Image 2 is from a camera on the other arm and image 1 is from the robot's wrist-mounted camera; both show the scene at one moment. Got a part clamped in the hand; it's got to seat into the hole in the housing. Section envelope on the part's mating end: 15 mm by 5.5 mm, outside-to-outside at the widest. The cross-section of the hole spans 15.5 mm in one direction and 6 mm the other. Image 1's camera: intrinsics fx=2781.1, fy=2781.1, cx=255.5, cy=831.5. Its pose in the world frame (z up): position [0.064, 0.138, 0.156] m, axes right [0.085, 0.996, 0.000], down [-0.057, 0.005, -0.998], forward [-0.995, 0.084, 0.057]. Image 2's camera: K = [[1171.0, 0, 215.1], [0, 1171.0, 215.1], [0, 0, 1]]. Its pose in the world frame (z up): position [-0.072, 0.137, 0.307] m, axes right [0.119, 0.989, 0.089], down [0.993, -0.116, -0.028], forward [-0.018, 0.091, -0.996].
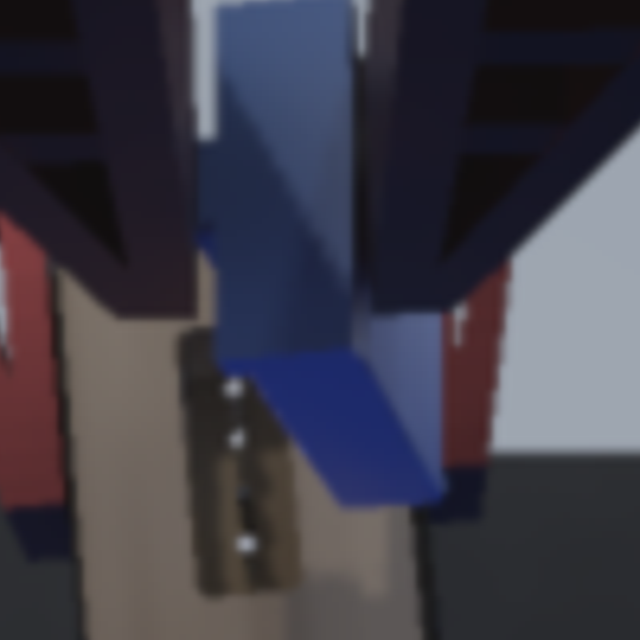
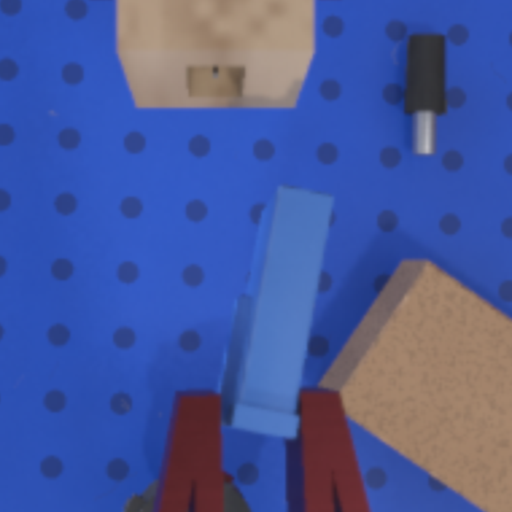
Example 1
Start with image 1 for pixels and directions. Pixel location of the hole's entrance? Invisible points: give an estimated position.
(238, 458)
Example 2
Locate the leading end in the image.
(388, 367)
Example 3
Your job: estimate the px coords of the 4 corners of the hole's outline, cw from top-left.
(174, 329), (280, 319), (304, 589), (197, 599)
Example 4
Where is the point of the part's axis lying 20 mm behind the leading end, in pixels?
(301, 207)
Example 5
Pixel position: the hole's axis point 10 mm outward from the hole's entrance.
(229, 408)
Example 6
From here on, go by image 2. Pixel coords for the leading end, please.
(296, 202)
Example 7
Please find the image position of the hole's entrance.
(215, 82)
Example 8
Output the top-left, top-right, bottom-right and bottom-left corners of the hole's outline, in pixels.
(185, 65), (245, 65), (242, 97), (188, 97)
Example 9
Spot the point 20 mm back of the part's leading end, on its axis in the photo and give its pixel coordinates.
(260, 395)
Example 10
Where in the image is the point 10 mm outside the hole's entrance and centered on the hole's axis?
(215, 177)
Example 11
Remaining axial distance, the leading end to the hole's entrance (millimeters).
12.7 mm
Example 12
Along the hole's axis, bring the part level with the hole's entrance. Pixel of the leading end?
(295, 81)
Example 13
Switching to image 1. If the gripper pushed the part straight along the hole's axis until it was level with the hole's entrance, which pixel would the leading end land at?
(387, 435)
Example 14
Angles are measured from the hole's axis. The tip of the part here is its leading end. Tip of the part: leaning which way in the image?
Right
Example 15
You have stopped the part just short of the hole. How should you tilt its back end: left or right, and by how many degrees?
Right, 11°
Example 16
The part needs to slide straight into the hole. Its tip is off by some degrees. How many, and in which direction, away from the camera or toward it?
5 degrees, toward the camera.
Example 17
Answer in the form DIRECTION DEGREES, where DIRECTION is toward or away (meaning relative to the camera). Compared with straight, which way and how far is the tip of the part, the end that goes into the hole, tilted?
toward 5
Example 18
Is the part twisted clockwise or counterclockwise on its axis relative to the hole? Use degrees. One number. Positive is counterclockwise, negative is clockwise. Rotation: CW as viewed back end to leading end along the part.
-4
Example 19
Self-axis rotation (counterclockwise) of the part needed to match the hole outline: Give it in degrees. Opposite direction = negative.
4
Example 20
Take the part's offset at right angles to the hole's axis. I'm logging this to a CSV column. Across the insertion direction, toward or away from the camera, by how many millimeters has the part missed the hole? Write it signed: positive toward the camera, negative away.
-0.6
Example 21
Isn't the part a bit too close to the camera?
No
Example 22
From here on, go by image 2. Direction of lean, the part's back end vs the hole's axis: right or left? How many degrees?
left, 11°
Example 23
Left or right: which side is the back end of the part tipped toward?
Left
